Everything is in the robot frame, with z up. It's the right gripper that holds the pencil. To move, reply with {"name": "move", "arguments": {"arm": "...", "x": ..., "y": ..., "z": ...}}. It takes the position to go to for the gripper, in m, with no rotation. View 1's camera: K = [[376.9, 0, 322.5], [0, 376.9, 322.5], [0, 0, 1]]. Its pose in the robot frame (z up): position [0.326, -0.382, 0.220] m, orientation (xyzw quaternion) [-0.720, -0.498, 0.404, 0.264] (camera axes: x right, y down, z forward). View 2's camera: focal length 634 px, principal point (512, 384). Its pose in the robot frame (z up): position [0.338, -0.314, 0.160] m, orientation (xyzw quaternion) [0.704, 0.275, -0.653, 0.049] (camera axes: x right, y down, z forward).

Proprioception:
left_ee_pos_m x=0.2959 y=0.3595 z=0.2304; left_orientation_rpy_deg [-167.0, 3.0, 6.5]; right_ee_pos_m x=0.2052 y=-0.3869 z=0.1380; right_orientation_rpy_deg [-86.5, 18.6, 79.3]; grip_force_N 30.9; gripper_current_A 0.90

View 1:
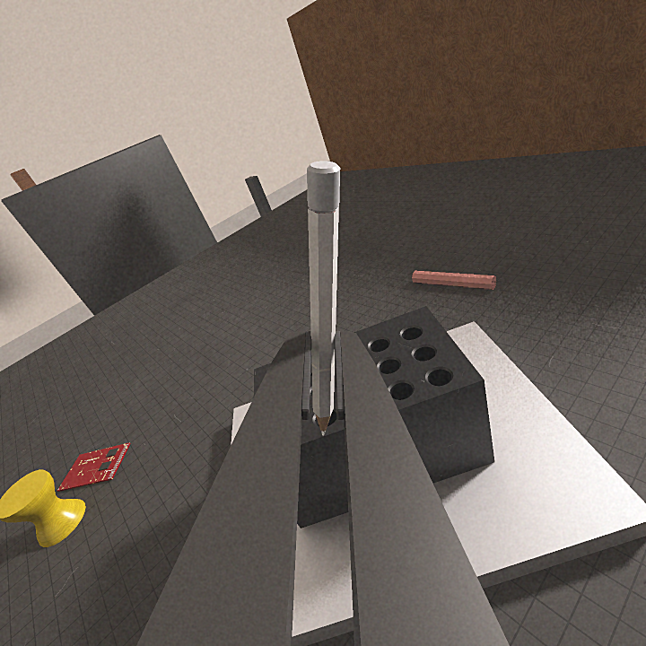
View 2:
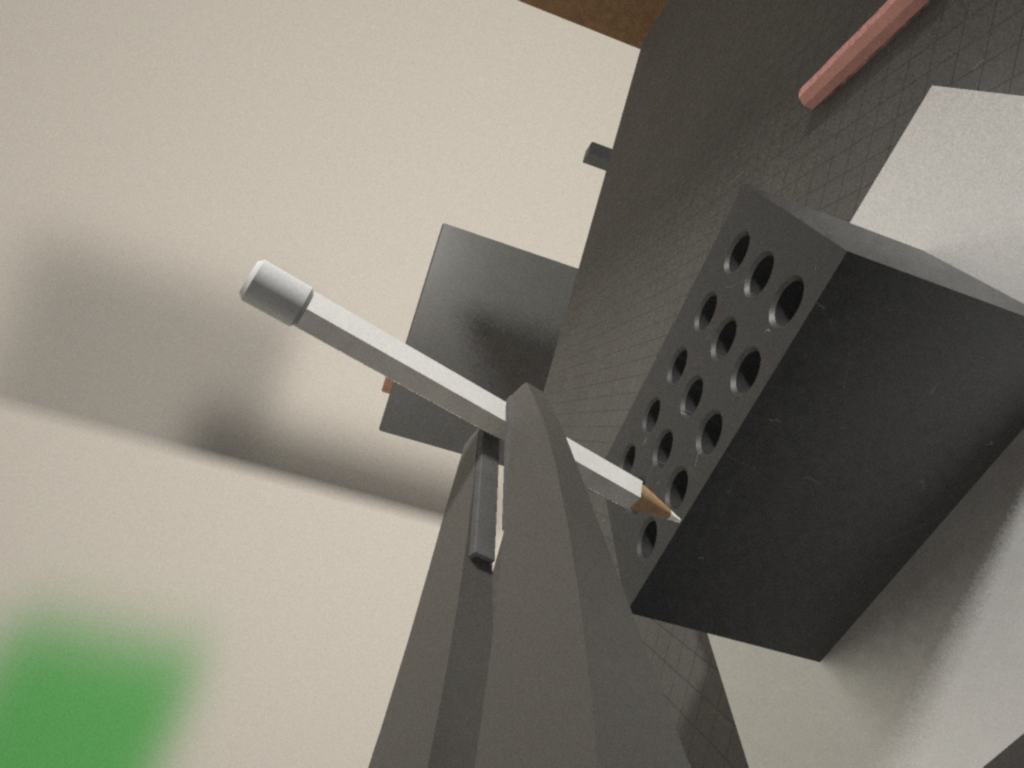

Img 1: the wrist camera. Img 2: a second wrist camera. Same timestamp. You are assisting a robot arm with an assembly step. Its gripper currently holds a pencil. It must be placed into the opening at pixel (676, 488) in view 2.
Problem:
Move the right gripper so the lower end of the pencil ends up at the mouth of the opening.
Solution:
{"name": "move", "arguments": {"arm": "right", "x": 0.1943, "y": -0.3839, "z": 0.1377}}
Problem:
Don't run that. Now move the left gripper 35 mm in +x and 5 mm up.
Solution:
{"name": "move", "arguments": {"arm": "left", "x": 0.3309, "y": 0.3595, "z": 0.2354}}
